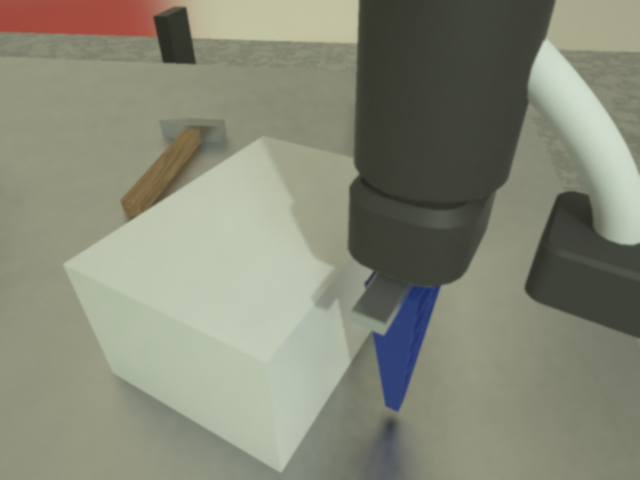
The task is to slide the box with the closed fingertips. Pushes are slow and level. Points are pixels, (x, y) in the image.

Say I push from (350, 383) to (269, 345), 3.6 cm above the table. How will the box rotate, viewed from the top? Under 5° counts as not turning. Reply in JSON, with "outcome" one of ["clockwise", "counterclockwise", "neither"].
{"outcome": "clockwise"}
